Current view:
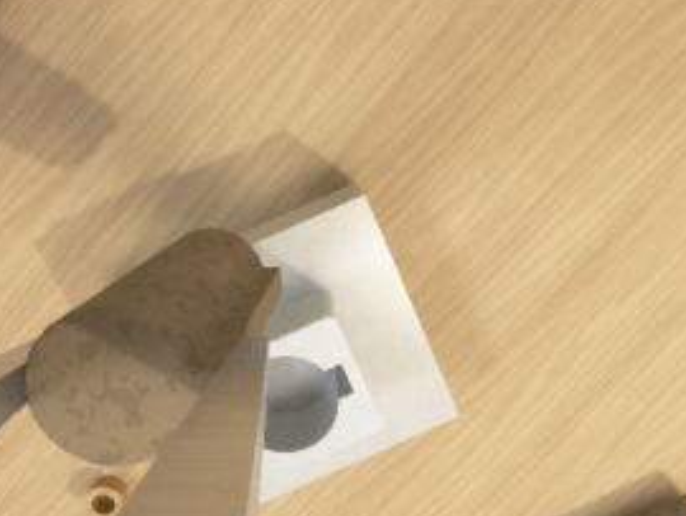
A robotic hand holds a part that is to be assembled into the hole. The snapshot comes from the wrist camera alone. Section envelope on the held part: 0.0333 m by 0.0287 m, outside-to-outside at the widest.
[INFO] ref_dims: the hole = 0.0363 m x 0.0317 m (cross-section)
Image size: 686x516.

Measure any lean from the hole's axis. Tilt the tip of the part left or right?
Left
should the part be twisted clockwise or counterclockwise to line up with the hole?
counterclockwise
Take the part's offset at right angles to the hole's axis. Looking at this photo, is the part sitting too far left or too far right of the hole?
It's sitting too far left.
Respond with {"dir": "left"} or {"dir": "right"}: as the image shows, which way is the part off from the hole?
{"dir": "left"}
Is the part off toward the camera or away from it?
toward
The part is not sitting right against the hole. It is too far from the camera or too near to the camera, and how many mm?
Too near to the camera, by 36.0 mm.
